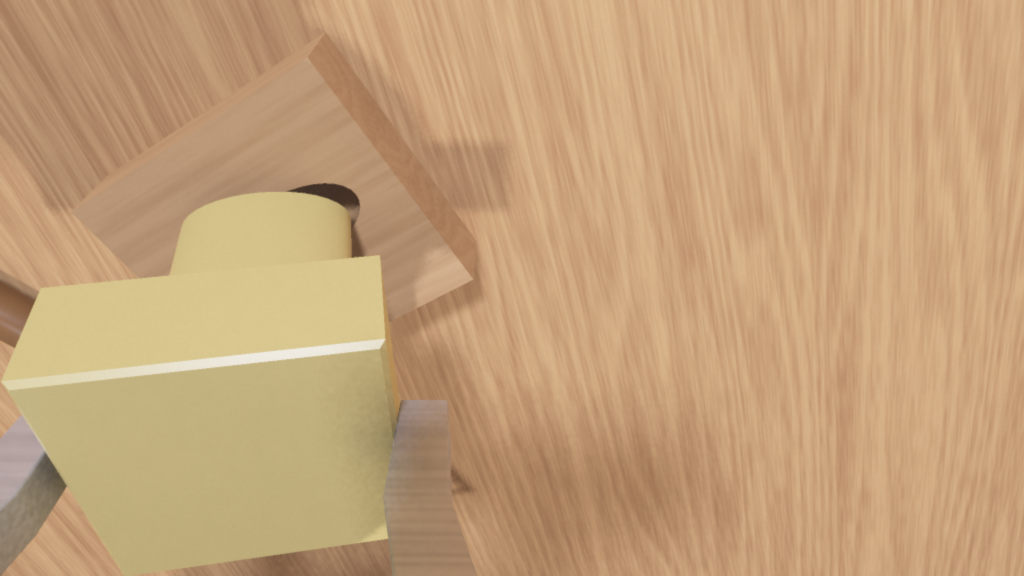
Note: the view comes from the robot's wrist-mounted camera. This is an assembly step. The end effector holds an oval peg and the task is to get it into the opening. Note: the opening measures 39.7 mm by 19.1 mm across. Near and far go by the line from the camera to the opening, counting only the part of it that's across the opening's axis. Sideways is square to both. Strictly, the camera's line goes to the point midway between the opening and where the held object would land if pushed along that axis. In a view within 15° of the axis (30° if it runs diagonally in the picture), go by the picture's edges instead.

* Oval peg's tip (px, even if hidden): (267, 222)
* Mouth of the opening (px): (292, 230)
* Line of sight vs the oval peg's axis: 36°
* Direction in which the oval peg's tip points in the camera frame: [-0.17, -0.65, 0.74]
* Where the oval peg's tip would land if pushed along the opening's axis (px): (271, 215)
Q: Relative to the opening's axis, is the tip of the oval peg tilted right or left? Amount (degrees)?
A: Left, 12°
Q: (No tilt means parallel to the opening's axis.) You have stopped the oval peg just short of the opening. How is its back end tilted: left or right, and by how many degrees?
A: Right, 12°
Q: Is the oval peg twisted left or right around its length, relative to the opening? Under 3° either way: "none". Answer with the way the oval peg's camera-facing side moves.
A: Right
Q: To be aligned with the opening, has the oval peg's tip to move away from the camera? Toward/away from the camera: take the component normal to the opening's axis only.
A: Yes
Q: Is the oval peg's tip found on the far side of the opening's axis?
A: No
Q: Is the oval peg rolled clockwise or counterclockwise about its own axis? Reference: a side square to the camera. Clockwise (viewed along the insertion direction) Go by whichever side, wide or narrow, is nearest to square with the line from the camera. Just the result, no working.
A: Counterclockwise
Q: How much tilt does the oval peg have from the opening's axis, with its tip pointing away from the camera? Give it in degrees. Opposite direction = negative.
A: -1
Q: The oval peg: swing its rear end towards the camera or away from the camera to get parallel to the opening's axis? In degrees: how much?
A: Towards, 1°
